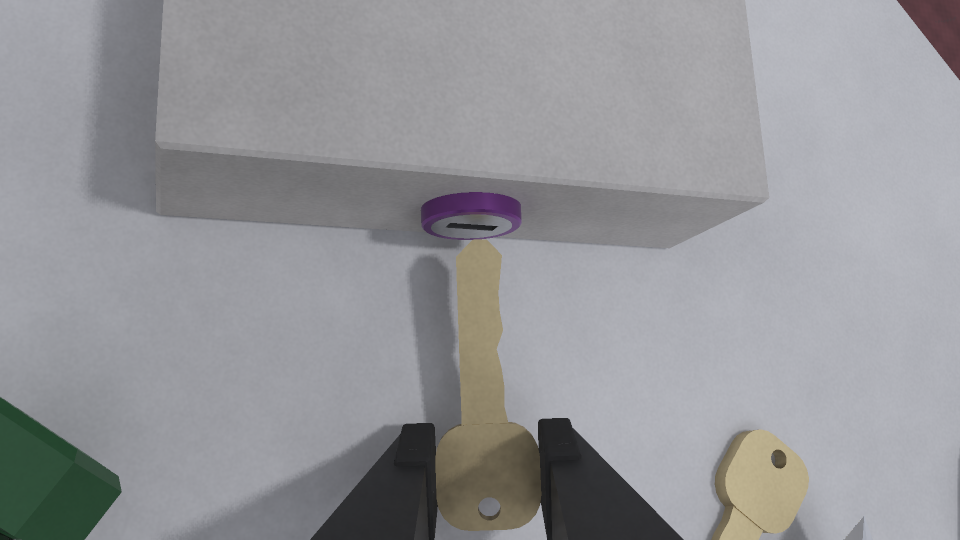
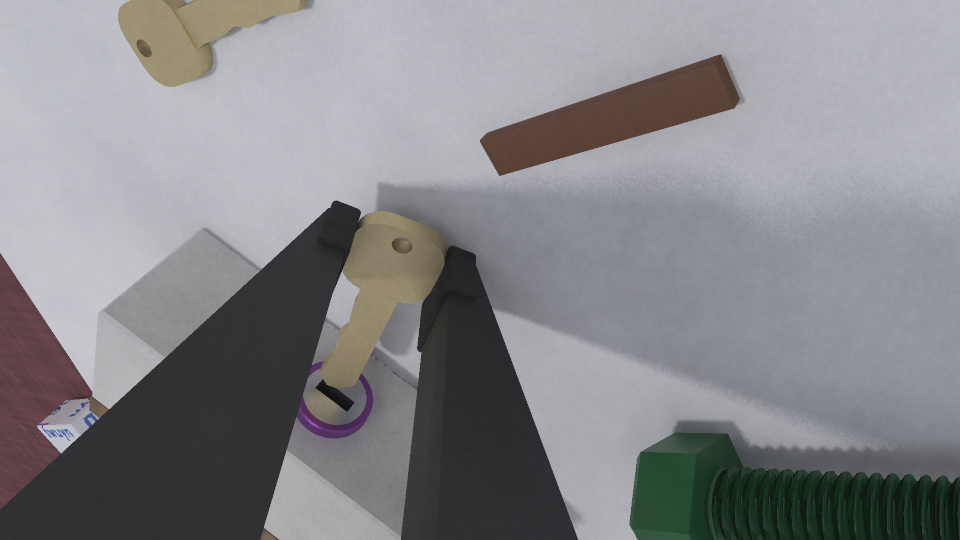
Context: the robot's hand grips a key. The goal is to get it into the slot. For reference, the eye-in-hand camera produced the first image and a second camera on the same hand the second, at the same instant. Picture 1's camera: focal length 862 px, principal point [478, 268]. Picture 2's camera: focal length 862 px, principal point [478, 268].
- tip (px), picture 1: [479, 240]
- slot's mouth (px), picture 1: [471, 226]
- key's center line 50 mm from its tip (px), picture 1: [489, 519]
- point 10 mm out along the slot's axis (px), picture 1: [473, 280]
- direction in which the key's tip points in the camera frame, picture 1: [-0.04, -1.00, 0.08]
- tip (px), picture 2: [334, 382]
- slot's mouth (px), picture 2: [335, 395]
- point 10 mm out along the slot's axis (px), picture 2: [346, 375]
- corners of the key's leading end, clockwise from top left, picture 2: [329, 375], [340, 379], [338, 388], [327, 384]
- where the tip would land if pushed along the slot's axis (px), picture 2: [331, 386]
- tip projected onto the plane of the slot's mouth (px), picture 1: [479, 229]

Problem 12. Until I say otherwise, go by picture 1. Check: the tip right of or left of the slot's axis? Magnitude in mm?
right, 1 mm

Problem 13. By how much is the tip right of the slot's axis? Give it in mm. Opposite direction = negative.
1

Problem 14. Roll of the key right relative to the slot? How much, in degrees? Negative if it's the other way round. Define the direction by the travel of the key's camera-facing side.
-20

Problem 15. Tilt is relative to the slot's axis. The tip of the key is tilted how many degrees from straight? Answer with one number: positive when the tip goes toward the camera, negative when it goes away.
+9°

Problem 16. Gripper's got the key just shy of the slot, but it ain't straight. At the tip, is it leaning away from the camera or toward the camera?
Toward

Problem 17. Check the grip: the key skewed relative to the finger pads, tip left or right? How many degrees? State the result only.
0°

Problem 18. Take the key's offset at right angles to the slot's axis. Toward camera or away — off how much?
2 mm away from the camera.

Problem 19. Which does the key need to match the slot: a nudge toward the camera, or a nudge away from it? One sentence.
It needs a nudge toward the camera.
